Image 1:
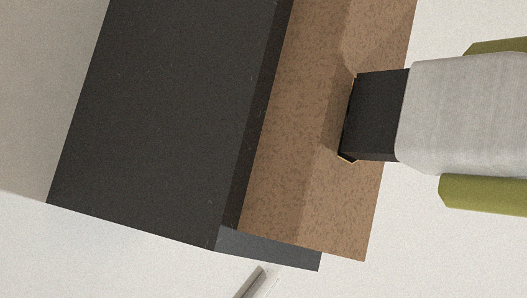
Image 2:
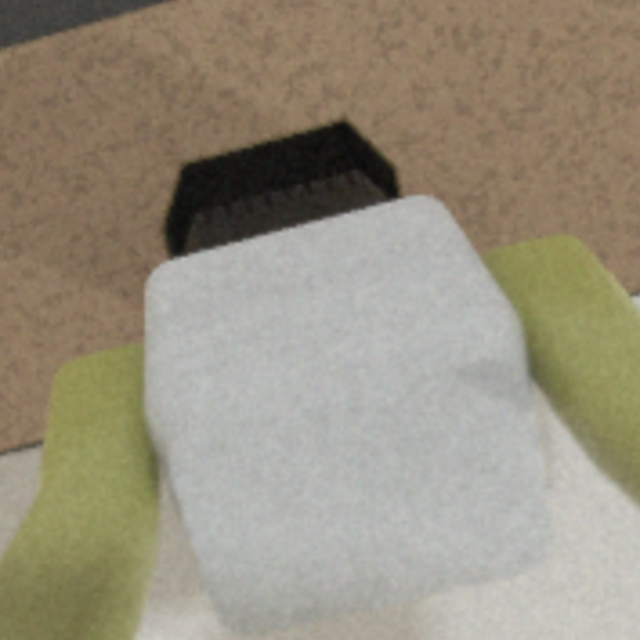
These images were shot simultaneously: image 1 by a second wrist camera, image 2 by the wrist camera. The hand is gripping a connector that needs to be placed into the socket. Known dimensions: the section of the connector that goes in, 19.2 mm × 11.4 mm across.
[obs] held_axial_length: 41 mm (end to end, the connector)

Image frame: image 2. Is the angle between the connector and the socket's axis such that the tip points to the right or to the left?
Left
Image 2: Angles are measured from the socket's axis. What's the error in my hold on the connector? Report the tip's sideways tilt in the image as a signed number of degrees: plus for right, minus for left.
-2°
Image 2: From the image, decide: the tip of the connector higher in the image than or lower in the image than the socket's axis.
Lower
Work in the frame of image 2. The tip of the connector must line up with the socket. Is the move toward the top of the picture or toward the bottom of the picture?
Up
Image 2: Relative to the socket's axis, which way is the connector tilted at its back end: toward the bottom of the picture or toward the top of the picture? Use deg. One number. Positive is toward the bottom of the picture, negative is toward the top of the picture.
+8
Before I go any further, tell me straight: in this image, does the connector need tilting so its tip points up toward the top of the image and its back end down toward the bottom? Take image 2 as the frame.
No
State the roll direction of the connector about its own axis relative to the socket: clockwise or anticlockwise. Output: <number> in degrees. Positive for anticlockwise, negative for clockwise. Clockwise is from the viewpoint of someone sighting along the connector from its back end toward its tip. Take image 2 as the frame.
0
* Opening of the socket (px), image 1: (357, 123)
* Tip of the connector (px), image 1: (362, 119)
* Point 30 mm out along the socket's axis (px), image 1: (483, 128)
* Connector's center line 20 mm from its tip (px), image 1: (440, 118)
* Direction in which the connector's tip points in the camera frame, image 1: [-0.67, -0.03, 0.74]
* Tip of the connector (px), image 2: (291, 254)
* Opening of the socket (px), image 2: (280, 212)
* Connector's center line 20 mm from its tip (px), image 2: (320, 352)
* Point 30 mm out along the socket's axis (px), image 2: (307, 297)
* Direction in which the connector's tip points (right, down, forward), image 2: [-0.01, -0.47, 0.89]
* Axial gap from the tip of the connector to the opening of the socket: 3.0 mm
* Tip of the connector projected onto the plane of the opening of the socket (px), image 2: (289, 247)
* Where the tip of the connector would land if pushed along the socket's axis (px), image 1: (351, 119)
